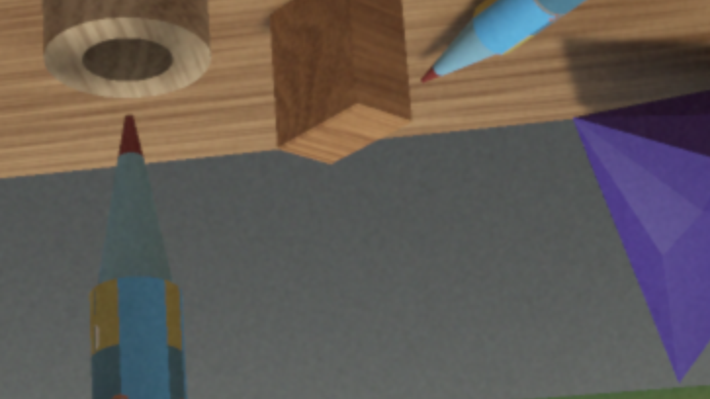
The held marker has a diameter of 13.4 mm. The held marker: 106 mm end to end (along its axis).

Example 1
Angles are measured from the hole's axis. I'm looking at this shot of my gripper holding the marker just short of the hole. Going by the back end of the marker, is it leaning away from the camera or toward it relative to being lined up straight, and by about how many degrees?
Toward the camera, 5.3°
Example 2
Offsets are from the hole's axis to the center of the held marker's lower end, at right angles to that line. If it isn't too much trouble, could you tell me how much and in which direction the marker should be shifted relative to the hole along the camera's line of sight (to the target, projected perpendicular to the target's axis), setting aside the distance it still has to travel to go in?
1.1 mm away from the camera
